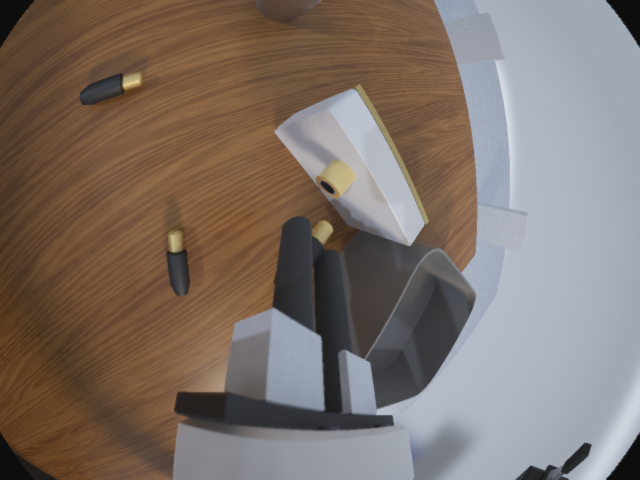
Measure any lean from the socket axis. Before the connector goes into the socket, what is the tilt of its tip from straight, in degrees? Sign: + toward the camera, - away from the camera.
-13°
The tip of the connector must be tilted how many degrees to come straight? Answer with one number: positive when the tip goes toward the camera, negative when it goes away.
+13°
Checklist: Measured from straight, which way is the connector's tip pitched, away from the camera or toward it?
The tip is pitched 13° away from the camera.
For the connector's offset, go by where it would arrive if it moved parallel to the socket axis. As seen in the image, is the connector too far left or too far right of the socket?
Too far right
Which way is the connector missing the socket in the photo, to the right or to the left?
It's missing it to the right.
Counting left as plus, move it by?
14.0 mm
